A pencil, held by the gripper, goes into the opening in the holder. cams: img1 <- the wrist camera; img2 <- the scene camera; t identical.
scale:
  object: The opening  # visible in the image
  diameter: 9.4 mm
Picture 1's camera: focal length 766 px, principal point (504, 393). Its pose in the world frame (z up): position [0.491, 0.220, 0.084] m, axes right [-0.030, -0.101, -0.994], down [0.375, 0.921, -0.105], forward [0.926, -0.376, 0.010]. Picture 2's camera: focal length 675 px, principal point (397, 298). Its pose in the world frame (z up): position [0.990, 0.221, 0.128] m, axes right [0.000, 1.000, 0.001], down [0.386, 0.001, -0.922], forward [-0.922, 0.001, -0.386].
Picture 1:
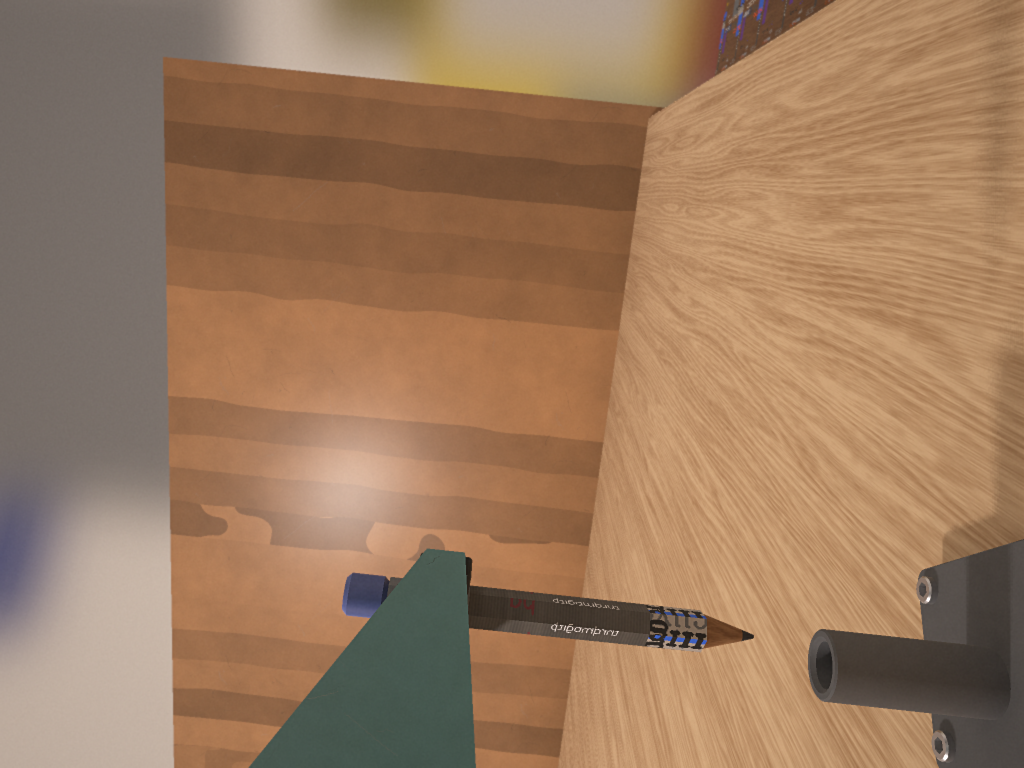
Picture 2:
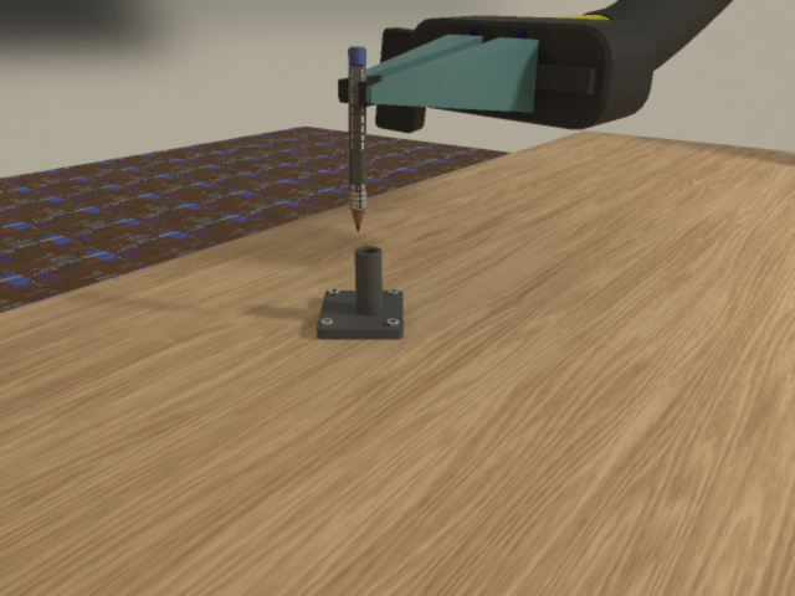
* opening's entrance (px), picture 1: (820, 664)
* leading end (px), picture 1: (753, 636)
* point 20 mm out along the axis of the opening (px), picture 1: (724, 654)
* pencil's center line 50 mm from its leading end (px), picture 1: (524, 612)
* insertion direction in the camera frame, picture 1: [0.99, 0.10, -0.01]
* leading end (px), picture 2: (358, 231)
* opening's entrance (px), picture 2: (368, 250)
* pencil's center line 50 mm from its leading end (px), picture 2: (357, 129)
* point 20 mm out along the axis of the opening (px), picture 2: (367, 212)
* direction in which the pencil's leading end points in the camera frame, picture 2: [-0.01, 0.95, 0.30]
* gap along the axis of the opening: 12.0 mm
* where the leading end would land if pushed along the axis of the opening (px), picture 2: (358, 253)
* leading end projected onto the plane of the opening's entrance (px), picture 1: (808, 642)
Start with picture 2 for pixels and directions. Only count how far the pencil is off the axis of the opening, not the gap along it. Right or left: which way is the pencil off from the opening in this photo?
It's off to the left.
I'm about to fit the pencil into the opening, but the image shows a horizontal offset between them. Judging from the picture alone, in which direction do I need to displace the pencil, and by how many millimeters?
Right, 5.1 mm.
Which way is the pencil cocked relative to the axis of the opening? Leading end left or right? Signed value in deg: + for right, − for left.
-1
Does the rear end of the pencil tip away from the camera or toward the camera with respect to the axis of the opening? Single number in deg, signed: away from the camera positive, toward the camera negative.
5
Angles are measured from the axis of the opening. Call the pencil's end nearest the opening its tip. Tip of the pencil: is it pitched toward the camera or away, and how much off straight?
Toward, 5°
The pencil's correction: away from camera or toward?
Away from the camera.
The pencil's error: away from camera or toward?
Toward the camera.
